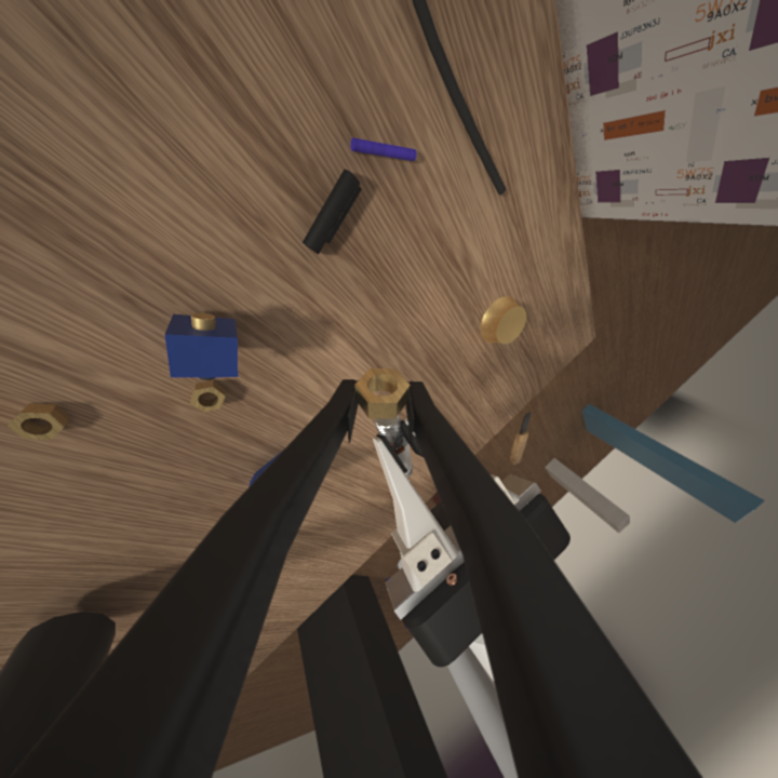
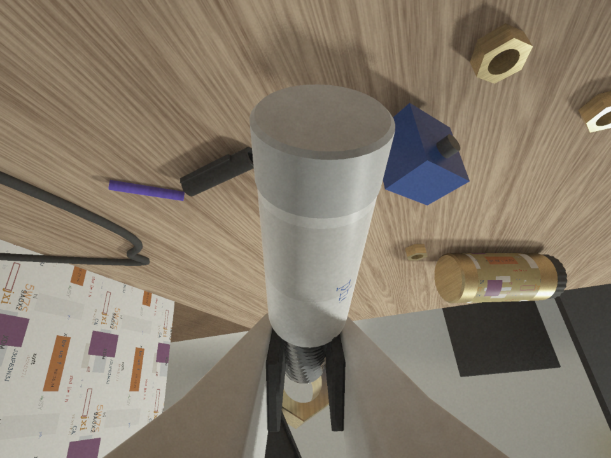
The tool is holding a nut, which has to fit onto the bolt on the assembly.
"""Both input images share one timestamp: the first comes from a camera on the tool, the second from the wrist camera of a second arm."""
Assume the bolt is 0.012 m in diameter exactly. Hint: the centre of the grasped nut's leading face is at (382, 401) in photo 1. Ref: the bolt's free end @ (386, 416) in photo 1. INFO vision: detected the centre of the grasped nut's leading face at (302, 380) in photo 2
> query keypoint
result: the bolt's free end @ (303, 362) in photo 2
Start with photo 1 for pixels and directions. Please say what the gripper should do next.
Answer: Tilt the nut's tail end 11° left and 7° toward the camera, pivoting on its leading end. Then slide it straight on.
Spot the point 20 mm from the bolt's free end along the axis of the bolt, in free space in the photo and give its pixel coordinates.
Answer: (379, 393)
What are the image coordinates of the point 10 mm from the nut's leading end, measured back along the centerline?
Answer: (382, 385)
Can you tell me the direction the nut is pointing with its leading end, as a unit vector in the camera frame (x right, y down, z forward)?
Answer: [-0.03, 0.69, 0.72]
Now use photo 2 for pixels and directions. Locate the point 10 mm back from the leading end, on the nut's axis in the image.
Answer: (294, 389)
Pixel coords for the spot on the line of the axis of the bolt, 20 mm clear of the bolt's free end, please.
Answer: (301, 388)
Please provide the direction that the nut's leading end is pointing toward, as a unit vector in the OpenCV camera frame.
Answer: [0.25, -0.64, -0.73]
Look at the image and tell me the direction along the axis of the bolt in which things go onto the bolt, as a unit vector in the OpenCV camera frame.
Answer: [0.03, -0.69, -0.72]
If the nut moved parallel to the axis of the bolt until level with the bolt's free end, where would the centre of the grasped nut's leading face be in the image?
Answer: (303, 362)
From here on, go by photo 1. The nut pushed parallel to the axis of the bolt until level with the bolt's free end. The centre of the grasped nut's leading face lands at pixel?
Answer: (386, 416)
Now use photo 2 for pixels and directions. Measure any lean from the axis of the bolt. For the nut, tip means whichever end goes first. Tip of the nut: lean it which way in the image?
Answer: Left
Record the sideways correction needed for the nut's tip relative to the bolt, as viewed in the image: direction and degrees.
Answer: Left, 13°
